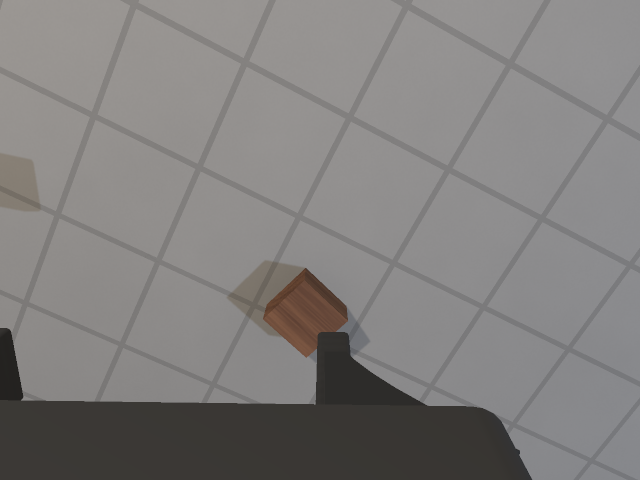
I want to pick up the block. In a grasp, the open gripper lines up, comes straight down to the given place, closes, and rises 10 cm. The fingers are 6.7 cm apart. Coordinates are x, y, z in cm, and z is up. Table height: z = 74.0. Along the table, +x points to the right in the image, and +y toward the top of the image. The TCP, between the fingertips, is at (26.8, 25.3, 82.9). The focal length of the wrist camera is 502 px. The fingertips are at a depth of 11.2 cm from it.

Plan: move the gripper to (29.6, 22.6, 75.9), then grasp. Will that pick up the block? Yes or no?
No

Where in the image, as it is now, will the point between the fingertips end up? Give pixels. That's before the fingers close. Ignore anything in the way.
(305, 332)
